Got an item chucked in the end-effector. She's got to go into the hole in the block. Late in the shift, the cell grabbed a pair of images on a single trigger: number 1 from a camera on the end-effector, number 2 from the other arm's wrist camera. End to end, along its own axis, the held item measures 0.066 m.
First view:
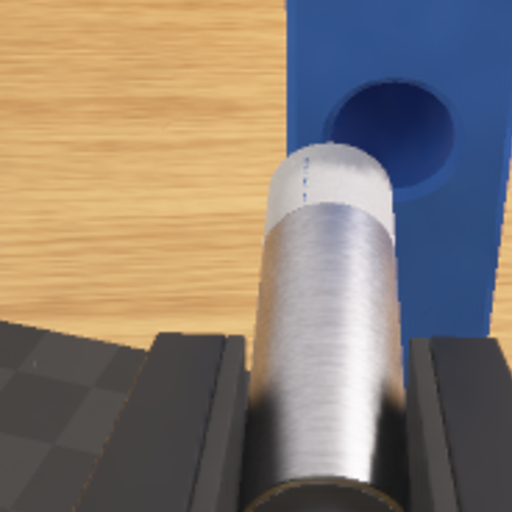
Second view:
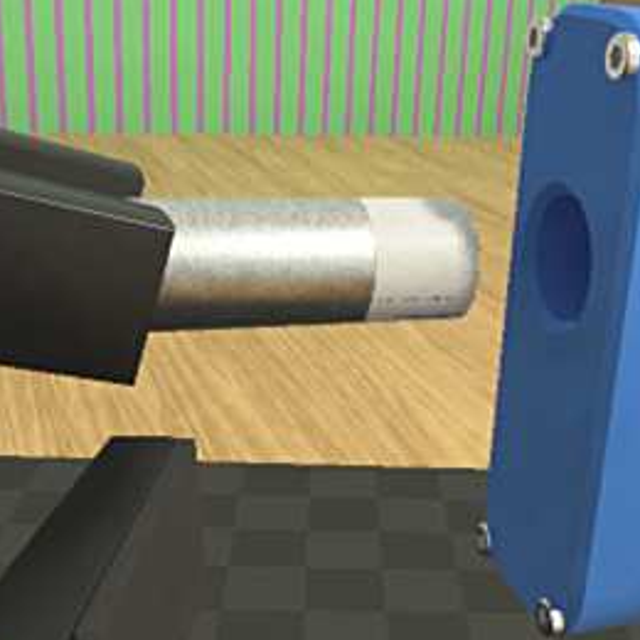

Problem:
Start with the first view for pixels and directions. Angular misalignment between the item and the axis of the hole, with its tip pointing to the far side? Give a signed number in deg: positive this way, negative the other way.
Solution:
0

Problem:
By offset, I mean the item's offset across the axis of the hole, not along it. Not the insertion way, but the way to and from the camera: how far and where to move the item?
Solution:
2.0 mm closer to the camera

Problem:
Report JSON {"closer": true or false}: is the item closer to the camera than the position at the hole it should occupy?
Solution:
{"closer": false}
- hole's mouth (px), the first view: (393, 142)
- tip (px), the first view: (330, 194)
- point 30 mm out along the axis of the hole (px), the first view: (401, 255)
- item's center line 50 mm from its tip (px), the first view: (326, 435)
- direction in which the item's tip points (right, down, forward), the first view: [-0.01, -0.59, 0.81]
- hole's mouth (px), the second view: (554, 258)
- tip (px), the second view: (457, 258)
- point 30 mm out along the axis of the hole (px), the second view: (359, 262)
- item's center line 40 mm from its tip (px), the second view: (188, 264)
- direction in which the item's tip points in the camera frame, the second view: [0.92, -0.06, 0.38]
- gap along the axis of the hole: 11.4 mm
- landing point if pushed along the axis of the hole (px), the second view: (525, 257)
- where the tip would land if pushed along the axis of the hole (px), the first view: (330, 155)
